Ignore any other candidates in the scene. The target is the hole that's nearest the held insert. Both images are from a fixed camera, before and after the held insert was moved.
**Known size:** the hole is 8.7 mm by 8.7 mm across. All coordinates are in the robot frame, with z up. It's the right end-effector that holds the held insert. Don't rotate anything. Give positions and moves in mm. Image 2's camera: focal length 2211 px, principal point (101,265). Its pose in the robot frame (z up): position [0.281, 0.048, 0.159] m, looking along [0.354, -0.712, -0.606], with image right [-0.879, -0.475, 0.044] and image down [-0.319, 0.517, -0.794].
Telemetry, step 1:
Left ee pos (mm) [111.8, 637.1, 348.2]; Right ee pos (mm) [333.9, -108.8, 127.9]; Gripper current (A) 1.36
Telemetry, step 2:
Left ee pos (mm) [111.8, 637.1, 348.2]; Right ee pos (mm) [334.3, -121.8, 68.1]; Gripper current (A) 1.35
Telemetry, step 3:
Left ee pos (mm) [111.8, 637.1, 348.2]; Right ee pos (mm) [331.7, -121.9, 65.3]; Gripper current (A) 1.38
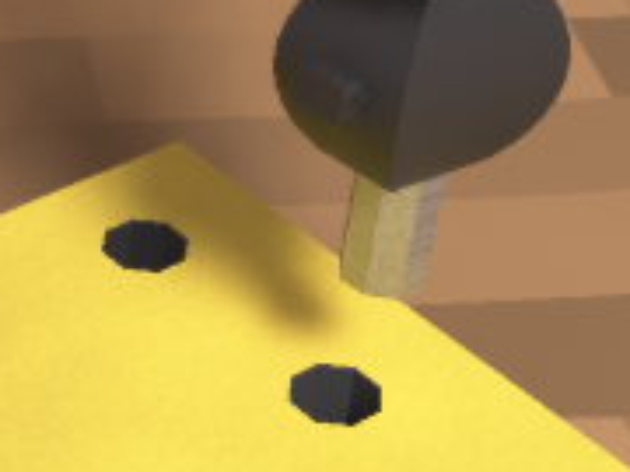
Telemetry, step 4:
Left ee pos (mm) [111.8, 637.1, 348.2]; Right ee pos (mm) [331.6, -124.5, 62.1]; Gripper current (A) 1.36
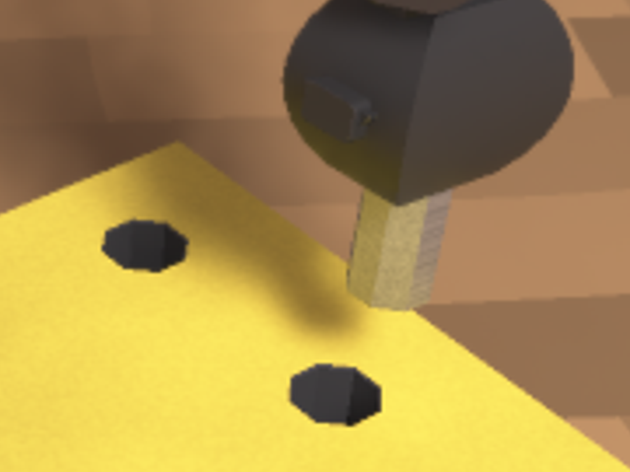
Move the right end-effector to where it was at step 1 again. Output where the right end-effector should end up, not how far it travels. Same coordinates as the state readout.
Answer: [333.9, -108.8, 127.9]
